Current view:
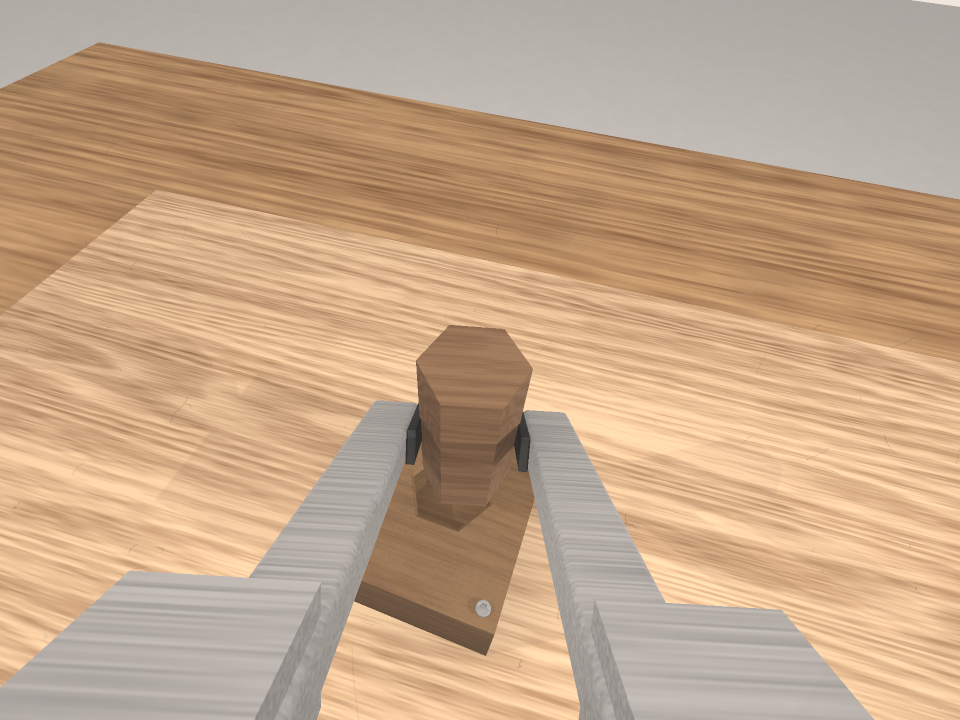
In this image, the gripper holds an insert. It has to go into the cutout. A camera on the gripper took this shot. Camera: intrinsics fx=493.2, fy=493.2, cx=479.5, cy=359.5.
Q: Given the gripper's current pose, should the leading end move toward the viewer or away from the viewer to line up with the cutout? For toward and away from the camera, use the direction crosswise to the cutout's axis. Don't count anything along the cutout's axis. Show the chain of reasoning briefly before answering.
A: Leading end at (465, 469), cutout at (451, 488)
Gap along the axis ≈ 18.2 mm
Pushed straight in, it lands at (464, 492)
Its miss has a component of 3.5 px toward the viewer
Scale that way ≈ 2.66 px/mm
Offset = 3.5 / 2.66 = 1.3 mm
So: away
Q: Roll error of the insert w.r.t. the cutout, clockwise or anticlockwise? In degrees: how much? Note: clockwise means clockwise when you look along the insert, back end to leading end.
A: 17 degrees anticlockwise
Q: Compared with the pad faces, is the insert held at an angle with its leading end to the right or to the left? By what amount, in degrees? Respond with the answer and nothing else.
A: 1 degree left
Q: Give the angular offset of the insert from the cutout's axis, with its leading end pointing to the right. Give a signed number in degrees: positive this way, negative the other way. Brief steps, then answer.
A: Leading end at (465, 469)
50 mm back along its center line: (473, 378)
If it were straight, that would be at (472, 377)
The difference has a component of 1.3 px to the right
At about 4.05 px/mm, that's 1.3 / 4.05 = 0.3 mm
Its back end leans asin(0.3 / 50) = 0° that way
So: 0
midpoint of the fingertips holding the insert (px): (469, 419)
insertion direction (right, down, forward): [-0.05, 0.63, 0.78]
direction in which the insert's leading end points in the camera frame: [-0.06, 0.62, 0.78]
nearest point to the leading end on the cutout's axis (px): (451, 464)
